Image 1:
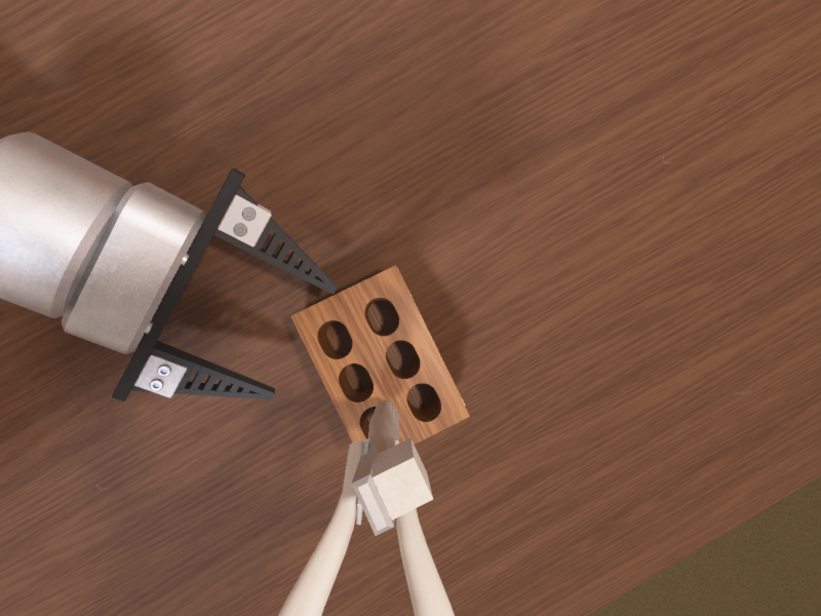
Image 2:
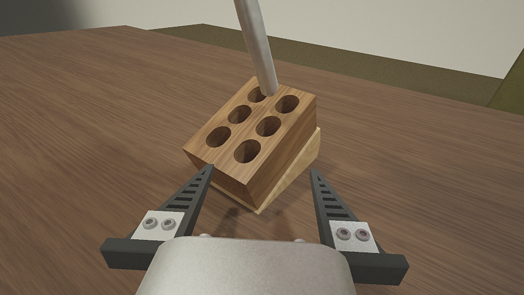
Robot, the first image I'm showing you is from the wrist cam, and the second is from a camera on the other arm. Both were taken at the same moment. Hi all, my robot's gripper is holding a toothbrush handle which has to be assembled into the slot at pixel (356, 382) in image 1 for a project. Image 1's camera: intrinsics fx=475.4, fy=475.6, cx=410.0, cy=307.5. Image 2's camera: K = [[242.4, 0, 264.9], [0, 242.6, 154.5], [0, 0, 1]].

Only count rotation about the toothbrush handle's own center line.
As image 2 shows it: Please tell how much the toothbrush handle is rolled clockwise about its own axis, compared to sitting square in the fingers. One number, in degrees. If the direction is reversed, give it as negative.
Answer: -29.6
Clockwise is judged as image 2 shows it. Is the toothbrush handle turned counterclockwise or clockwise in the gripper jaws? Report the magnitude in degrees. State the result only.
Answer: Counterclockwise, 29.6°
